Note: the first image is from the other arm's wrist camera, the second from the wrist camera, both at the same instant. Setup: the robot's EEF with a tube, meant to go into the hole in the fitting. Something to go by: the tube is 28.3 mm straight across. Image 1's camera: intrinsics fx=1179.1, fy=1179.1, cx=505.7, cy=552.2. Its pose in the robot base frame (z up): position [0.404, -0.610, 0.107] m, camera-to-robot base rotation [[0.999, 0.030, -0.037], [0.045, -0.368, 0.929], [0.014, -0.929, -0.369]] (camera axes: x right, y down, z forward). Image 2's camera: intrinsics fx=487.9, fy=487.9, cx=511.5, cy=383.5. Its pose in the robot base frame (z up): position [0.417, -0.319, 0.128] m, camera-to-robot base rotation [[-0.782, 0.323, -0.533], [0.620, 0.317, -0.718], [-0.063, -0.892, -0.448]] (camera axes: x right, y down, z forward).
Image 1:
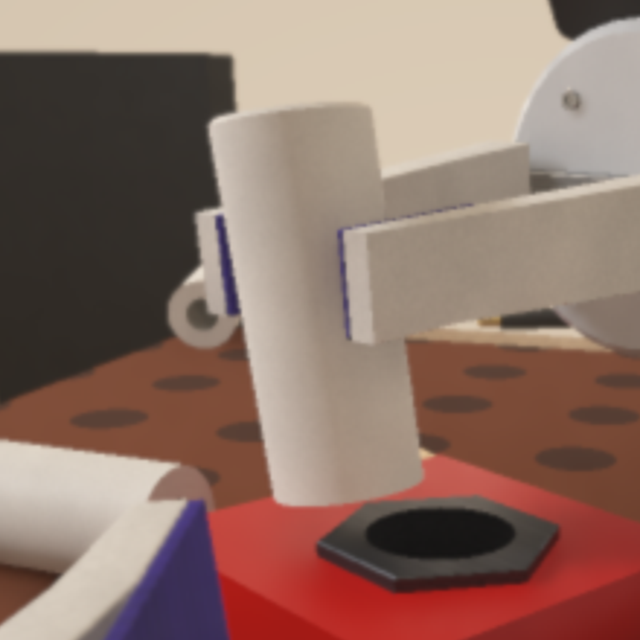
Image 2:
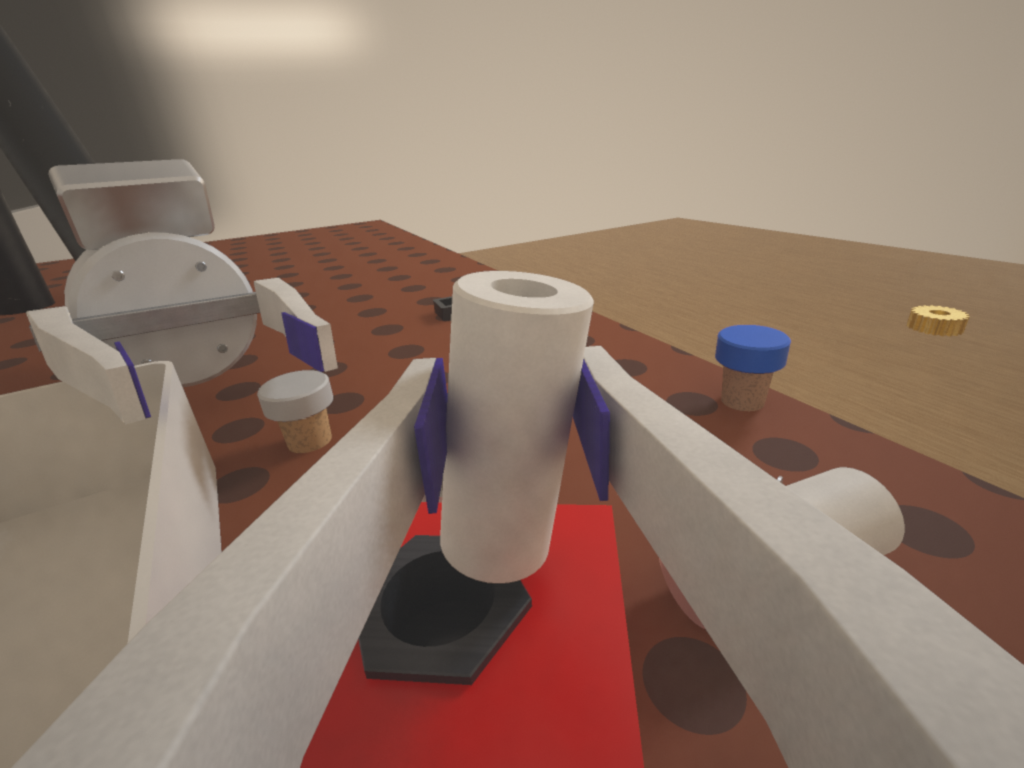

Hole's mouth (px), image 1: (440, 532)
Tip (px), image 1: (349, 486)
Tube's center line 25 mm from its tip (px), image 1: (328, 354)
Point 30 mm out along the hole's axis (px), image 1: (439, 376)
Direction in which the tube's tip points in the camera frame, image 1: [0.12, 0.95, 0.27]
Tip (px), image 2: (495, 539)
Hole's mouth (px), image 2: (438, 593)
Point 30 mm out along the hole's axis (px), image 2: (420, 499)
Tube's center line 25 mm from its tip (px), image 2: (504, 459)
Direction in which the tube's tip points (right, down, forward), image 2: [-0.10, 0.89, 0.44]
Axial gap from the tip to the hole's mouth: 8 mm
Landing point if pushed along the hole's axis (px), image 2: (497, 561)
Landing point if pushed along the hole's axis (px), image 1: (351, 526)
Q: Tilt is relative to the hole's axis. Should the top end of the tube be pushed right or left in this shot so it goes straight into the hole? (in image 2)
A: Left.
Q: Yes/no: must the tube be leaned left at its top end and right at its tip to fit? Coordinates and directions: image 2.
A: yes
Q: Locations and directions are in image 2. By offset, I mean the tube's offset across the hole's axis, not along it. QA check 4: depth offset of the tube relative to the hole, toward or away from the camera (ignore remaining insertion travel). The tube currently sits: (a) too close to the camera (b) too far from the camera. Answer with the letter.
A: b
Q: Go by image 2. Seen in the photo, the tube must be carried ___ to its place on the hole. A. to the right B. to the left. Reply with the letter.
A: B
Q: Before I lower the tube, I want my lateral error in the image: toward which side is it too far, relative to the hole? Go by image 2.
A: The right.
